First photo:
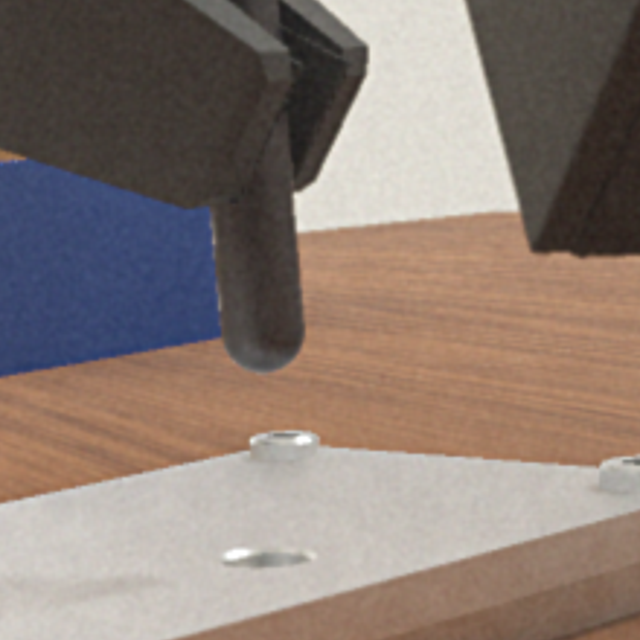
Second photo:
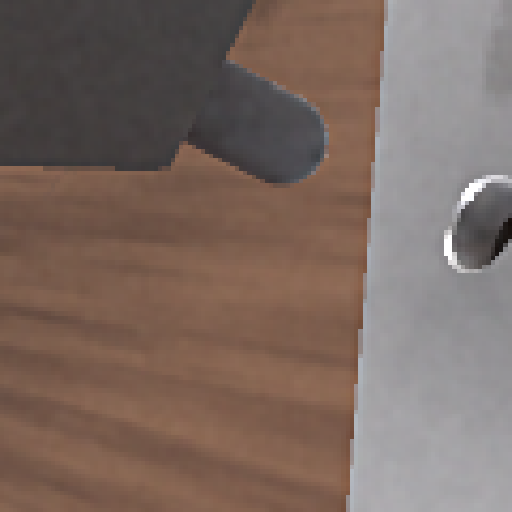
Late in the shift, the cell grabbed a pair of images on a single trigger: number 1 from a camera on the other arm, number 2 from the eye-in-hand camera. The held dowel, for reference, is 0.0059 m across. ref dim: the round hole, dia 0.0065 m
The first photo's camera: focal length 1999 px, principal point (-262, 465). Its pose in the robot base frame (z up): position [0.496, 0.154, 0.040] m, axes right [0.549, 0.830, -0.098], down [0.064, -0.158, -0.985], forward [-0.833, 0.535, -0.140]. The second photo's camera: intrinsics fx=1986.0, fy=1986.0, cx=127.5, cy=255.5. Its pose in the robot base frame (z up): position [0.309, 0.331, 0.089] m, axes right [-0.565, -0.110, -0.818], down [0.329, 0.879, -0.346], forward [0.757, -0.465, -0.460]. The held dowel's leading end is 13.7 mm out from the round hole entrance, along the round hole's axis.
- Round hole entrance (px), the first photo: (266, 557)
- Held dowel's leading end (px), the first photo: (266, 372)
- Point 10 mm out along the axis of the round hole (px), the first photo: (258, 423)
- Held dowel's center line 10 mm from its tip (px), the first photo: (254, 234)
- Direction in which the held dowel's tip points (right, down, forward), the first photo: [0.12, 0.98, 0.15]
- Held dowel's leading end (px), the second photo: (316, 157)
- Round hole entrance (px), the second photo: (481, 223)
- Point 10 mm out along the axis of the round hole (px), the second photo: (368, 169)
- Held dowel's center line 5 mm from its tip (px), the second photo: (256, 126)
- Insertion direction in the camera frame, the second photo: [0.82, 0.35, 0.46]
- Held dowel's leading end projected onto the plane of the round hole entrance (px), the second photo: (473, 232)
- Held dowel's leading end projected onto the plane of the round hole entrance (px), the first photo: (277, 557)
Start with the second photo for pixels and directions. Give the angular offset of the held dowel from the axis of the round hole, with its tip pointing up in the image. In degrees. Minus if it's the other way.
-2
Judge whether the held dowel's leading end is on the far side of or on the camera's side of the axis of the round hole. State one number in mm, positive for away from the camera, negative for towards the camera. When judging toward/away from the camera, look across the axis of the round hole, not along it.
0
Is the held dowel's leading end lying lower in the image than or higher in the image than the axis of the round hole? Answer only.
Lower
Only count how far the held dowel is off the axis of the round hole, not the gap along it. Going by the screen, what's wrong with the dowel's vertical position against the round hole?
It's low
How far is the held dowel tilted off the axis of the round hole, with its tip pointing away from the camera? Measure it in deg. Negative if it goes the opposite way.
-1
